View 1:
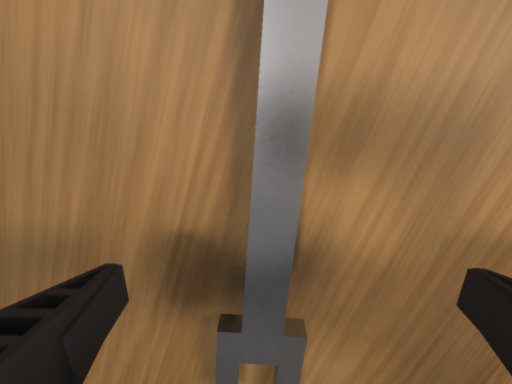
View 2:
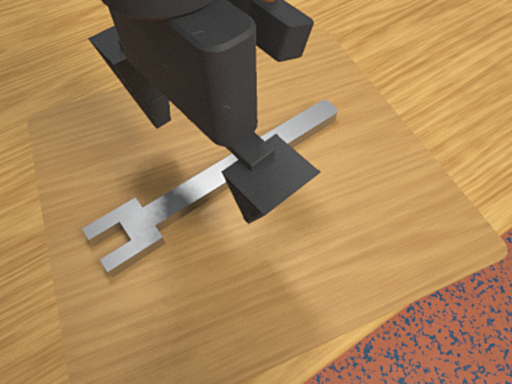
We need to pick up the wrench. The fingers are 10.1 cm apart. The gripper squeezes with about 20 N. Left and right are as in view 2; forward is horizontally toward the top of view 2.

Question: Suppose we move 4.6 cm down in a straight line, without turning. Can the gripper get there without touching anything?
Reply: No
